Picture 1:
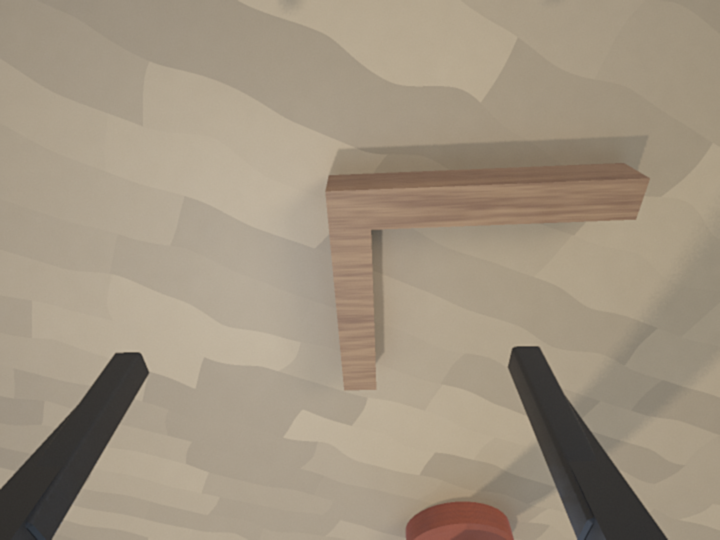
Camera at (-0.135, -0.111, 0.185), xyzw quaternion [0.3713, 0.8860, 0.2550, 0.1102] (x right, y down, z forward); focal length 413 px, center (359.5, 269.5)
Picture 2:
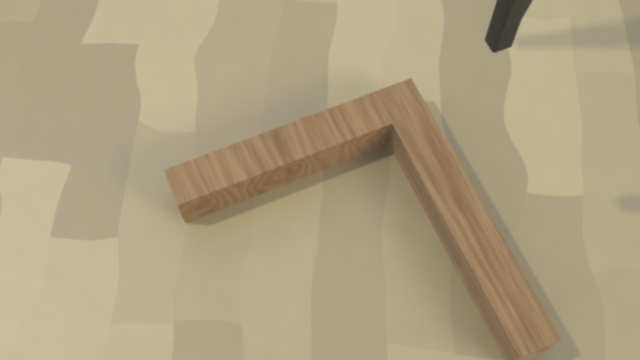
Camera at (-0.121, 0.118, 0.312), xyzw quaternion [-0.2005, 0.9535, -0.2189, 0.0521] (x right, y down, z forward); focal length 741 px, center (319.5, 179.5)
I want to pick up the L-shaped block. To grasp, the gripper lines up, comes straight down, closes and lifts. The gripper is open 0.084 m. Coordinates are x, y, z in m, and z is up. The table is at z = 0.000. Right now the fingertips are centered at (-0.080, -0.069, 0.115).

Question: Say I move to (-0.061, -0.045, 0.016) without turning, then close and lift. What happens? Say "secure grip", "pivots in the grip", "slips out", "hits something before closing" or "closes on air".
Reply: secure grip
